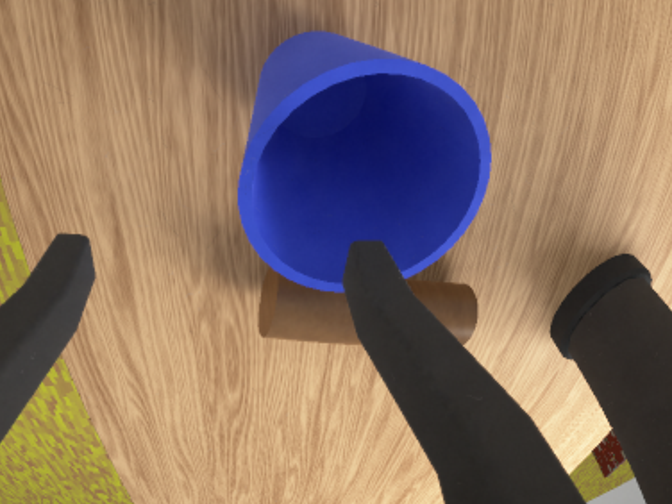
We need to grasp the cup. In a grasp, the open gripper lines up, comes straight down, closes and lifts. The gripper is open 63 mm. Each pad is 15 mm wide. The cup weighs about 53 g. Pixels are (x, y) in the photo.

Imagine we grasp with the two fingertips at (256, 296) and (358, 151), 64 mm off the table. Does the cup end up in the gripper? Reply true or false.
true
